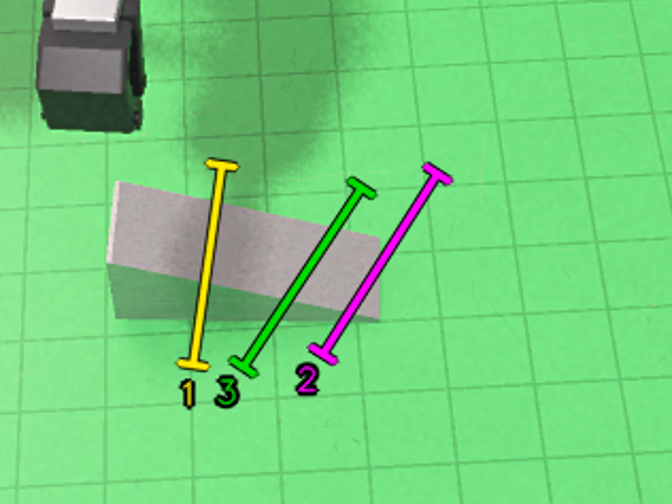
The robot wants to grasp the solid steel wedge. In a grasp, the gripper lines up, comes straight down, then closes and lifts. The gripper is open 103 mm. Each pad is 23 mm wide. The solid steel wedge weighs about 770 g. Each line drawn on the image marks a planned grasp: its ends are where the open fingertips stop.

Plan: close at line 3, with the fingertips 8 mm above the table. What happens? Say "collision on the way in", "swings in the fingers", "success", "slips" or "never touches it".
slips
